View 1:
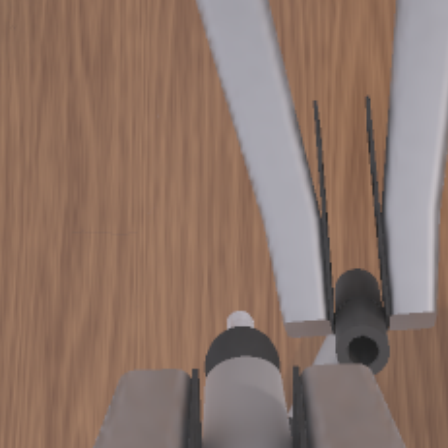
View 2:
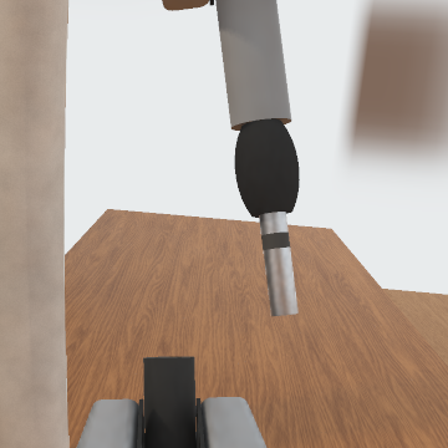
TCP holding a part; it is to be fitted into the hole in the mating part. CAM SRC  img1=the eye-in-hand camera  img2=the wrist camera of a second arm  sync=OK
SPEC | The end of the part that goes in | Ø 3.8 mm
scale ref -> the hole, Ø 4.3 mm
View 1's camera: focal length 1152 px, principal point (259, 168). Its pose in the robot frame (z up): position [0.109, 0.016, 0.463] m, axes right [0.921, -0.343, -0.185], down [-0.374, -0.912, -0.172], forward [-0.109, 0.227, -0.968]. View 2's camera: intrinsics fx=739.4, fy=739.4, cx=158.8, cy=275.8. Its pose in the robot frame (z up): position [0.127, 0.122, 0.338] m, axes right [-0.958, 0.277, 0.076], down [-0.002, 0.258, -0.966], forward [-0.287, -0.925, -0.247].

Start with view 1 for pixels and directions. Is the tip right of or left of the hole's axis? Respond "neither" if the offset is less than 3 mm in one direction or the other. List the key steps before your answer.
Tip at (240, 324), hole at (362, 351)
Gap along the axis ≈ 5.7 mm
Pushed straight in, it lands at (243, 312)
Its miss has a component of 122.4 px left
Scale that way ≈ 7.17 px/mm
Offset = 122.4 / 7.17 = 17.1 mm
Final answer: Left
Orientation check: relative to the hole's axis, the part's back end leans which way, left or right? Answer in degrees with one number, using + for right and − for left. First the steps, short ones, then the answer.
Tip at (240, 324)
30 mm back along its center line: (243, 390)
If it were straight, that would be at (218, 399)
The difference has a component of 24.1 px right
At about 9.16 px/mm, that's 24.1 / 9.16 = 2.6 mm
Its back end leans asin(2.6 / 30) = 5° that way, so its tip points left
Final answer: 5
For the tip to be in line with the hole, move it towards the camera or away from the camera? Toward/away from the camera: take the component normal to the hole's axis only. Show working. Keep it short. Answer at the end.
View 1: tip at (240, 324), hole at (362, 351)
View 2: tip at (284, 315), hole at (168, 357)
Let g be the gap along the axis, d the offset away from view 1's camera, and s the offset to the right in view 1
s ≈ -17.1 mm
In view 1 it looks -5.0 mm out along the axis: 0.3 g + 0.94 d + 0.17 s = -5.0
In view 2 it looks 5.5 mm out along the axis: 1.0 g + 0.03 d + 0.01 s = 5.5
Solving: g = 5.8 mm, d = -4.1 mm
Final answer: Away
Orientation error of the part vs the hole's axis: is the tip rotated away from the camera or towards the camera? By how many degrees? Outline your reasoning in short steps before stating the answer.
If it were straight, the part would be seen about 16° from end-on
It's seen about 14° from end-on
Its back end leans 16 - 14 = 2° towards the camera, so its tip points away from the camera
Final answer: Away, 2°
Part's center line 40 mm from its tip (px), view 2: (250, 33)
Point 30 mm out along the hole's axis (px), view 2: (164, 156)
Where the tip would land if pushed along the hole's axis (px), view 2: (286, 356)
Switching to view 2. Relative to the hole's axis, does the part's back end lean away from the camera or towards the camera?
Towards
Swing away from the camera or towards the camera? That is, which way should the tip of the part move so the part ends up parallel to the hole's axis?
Towards
